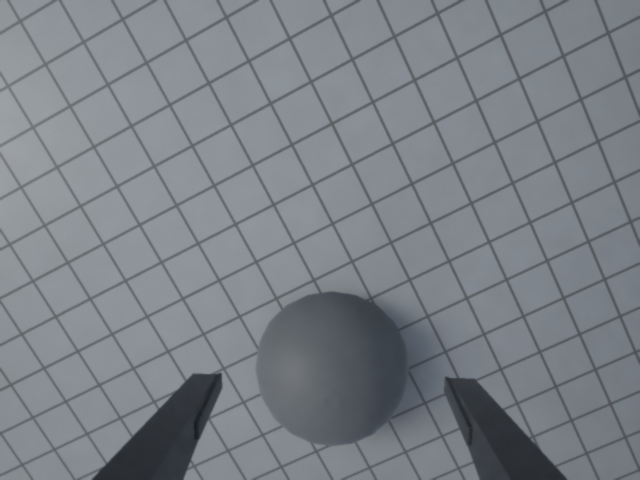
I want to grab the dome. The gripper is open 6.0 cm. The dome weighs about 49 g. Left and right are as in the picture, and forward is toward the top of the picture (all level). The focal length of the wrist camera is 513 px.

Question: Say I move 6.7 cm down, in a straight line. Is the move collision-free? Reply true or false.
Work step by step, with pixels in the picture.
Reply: Path of the gripper's tip: (332, 382) to (333, 303)
Height above the table: 8.7 cm to 2.0 cm
Nothing is in the way.
Answer: true

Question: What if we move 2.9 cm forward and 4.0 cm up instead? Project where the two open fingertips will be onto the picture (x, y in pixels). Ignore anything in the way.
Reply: (170, 333) and (497, 338)

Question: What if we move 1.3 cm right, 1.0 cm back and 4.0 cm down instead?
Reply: (284, 354) and (455, 357)
